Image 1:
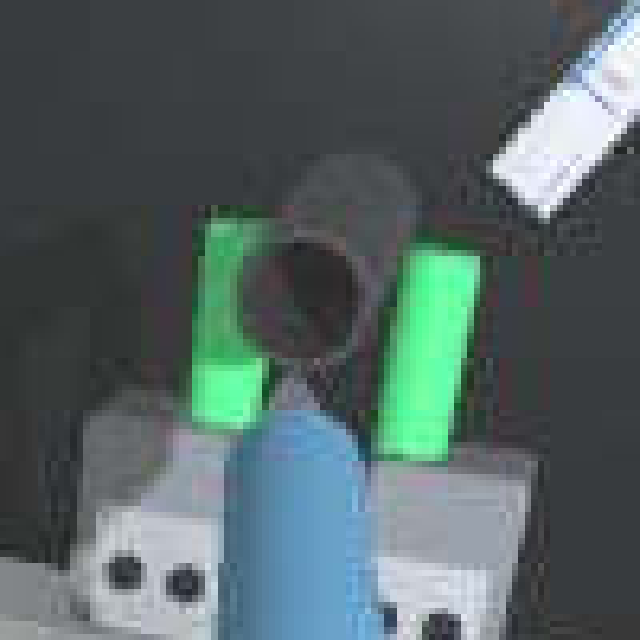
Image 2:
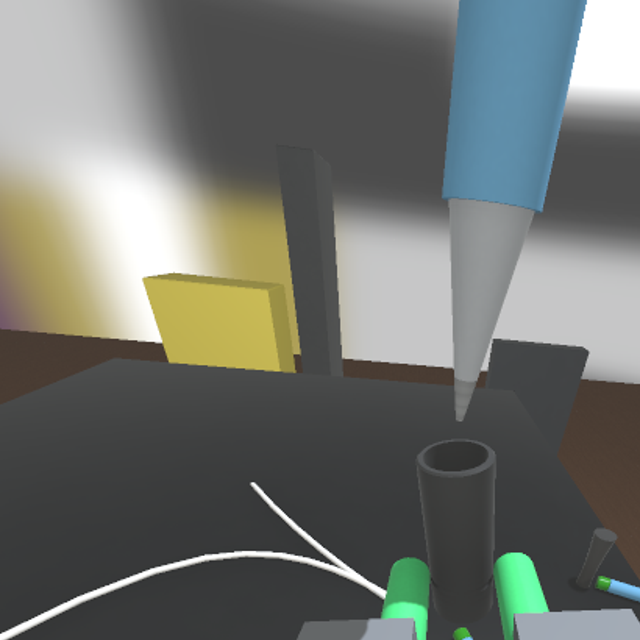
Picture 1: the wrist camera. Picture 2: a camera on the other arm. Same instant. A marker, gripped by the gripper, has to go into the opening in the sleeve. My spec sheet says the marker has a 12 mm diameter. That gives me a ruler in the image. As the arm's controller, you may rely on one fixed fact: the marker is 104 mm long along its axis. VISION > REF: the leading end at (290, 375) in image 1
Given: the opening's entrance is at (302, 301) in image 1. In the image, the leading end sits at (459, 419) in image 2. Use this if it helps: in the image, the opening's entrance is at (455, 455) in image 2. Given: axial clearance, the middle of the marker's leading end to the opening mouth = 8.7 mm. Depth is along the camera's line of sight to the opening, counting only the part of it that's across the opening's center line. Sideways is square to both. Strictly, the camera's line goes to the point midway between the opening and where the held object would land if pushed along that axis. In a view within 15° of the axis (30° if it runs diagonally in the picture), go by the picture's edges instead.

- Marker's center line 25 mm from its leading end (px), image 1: (293, 469)
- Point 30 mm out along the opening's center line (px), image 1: (244, 394)
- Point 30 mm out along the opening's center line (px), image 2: (445, 254)
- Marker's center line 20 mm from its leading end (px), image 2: (482, 269)
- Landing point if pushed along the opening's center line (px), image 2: (461, 467)
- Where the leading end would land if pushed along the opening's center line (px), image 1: (305, 349)

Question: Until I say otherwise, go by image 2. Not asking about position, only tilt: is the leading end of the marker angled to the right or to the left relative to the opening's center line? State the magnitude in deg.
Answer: 11 degrees left

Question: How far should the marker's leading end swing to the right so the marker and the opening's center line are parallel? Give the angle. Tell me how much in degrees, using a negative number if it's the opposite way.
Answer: +11

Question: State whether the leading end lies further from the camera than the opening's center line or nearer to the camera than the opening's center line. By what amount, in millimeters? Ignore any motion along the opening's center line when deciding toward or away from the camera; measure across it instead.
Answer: 5.0 mm nearer

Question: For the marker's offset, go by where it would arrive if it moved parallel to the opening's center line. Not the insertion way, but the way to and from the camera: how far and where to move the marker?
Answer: 5.0 mm farther from the camera

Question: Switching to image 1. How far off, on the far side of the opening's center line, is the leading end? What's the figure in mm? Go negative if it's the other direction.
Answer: +4.2

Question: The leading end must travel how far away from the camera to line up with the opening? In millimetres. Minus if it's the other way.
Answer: -4.2
